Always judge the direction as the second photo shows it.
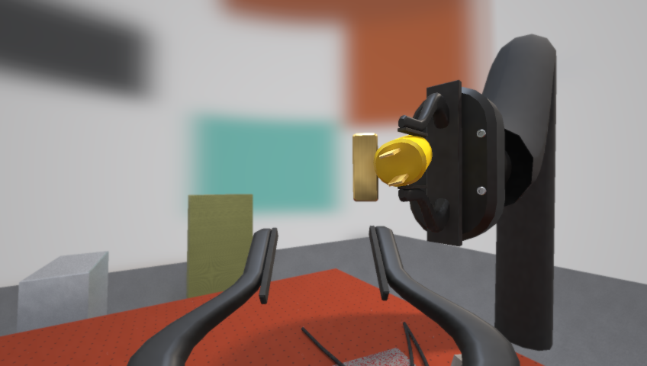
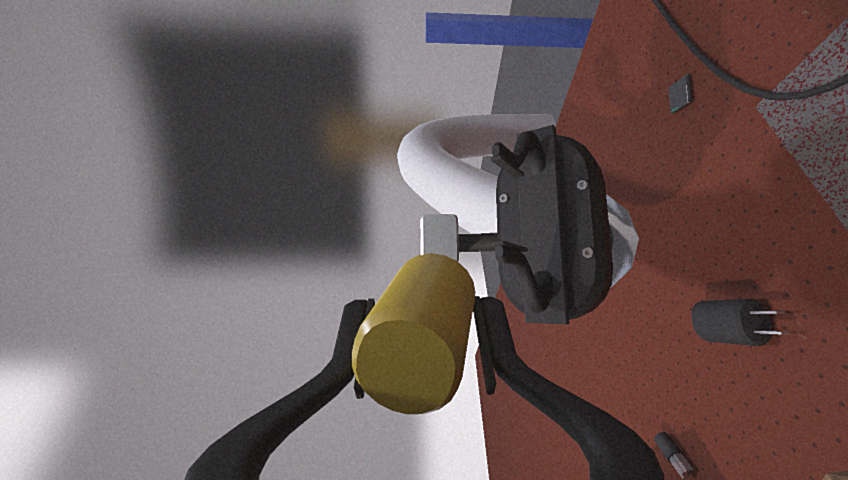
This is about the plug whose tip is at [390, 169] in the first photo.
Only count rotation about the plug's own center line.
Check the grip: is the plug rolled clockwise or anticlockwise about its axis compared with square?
Clockwise
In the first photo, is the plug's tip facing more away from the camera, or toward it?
Toward
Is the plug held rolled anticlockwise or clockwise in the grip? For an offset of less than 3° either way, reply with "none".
Clockwise
